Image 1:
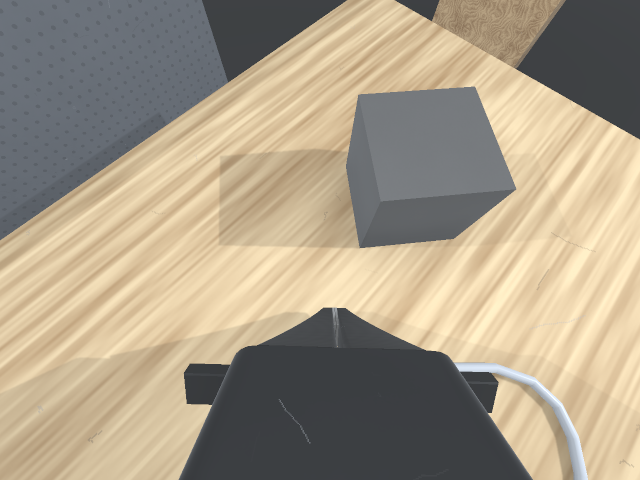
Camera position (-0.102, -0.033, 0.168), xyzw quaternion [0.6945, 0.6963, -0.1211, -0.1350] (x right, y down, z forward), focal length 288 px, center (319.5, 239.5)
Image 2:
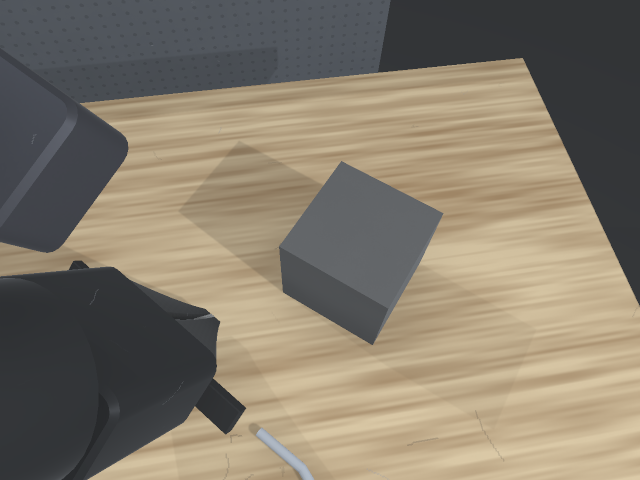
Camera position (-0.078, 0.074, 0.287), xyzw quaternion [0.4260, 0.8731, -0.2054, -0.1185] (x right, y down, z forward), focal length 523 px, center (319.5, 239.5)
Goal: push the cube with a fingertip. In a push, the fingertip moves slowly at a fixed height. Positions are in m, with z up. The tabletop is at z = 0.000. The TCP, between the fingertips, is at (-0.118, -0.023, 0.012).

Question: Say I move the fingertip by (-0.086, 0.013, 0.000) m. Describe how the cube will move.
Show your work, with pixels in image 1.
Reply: The push goes from (334, 317) to (351, 177).
In image 1, it goes mostly up.
The center of mass is at (411, 175). Projected to the push's height, it's at (402, 192).
The push's line passes left of the center of mass.
Pushing up, left of the center of mass, turns it clockwise.
Answer: It slides, and turns clockwise by about 35° (seen from above).
